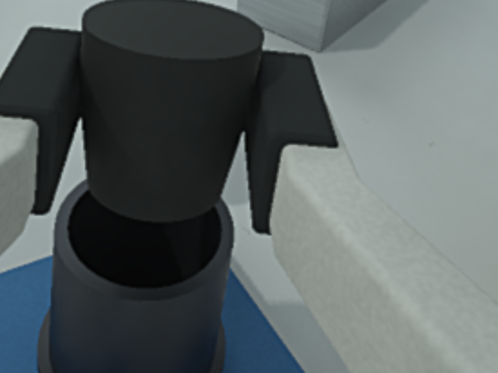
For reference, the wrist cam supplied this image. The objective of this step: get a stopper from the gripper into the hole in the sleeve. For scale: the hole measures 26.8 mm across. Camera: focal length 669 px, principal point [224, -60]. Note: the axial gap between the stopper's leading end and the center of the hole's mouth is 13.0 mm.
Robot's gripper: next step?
Tilt the stopper's back end 9° toward the camera, pivoting on its bottom. Move the stopper 0.8 mm left and 3.8 mm away from the camera. Then slide it straight in.
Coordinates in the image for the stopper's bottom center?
[155, 179]
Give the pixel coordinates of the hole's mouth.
[146, 223]
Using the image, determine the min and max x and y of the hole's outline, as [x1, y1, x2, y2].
[67, 170, 221, 288]
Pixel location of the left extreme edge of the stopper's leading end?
[87, 173]
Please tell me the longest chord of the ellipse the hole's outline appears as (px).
155
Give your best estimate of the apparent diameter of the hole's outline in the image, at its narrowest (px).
117
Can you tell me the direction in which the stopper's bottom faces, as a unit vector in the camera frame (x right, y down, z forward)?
[-0.13, 0.97, 0.20]
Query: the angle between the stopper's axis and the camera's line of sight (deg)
58
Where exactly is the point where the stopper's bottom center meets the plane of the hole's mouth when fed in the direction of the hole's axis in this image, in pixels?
[148, 241]
